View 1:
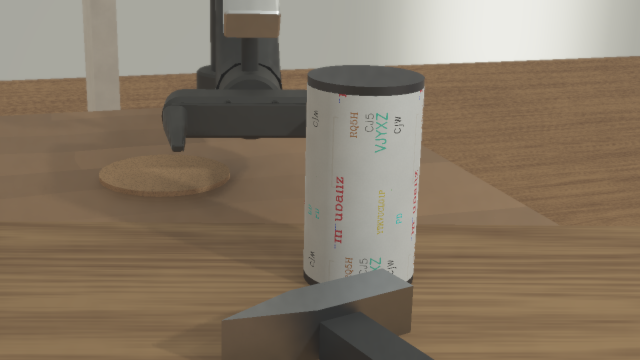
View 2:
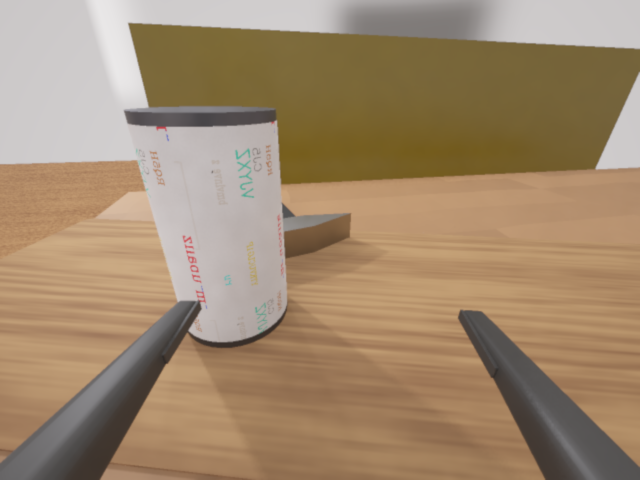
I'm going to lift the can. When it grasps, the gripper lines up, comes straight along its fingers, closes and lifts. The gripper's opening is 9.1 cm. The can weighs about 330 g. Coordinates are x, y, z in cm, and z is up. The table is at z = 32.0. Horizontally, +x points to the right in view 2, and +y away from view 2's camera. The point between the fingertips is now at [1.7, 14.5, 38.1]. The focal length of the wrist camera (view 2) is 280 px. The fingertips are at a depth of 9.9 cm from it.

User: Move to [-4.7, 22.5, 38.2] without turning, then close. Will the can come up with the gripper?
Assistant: Yes

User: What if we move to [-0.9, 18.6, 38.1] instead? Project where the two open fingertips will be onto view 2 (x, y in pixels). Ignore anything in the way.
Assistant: [179, 248] and [366, 253]

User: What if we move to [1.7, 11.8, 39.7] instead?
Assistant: [146, 326] and [526, 341]

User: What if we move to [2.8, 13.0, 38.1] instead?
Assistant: [219, 337] and [519, 349]

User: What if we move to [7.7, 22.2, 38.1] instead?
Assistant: [349, 220] and [502, 224]

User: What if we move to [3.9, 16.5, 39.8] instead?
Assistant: [268, 238] and [504, 245]

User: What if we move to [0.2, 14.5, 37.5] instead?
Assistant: [162, 315] and [412, 325]

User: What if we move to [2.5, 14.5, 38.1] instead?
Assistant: [225, 304] and [483, 313]

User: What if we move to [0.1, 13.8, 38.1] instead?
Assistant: [143, 319] and [418, 329]
